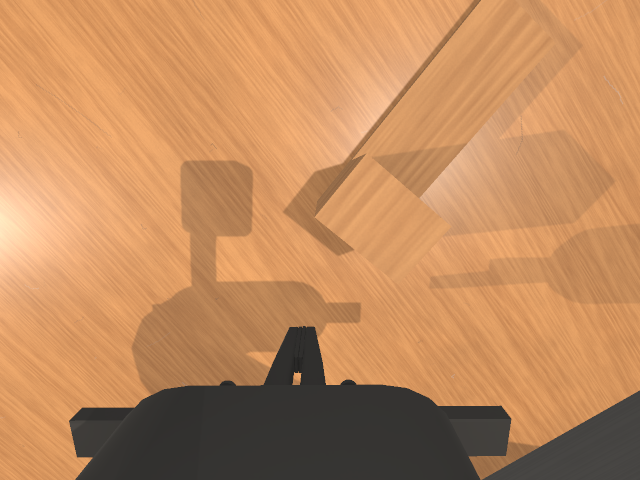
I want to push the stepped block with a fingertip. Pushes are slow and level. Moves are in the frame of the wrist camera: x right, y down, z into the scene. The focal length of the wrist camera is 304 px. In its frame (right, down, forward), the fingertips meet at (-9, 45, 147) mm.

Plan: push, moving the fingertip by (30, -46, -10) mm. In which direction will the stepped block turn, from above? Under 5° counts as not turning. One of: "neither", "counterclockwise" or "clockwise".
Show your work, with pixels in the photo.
The push goes from (302, 333) to (368, 237).
In the photo, it goes mostly up.
The center of mass is at (402, 164). Projected to the push's height, it's at (418, 162).
The push's line passes through the center of mass.
Pushing up, through the center of mass, slides it with almost no turn.
Answer: neither

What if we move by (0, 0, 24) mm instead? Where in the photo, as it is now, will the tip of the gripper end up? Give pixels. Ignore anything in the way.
(304, 320)

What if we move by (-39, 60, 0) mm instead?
(221, 456)

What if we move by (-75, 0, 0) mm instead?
(147, 333)

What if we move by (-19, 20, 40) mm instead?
(274, 345)

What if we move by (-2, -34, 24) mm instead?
(301, 260)

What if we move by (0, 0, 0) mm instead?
(302, 333)

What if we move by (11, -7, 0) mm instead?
(324, 318)
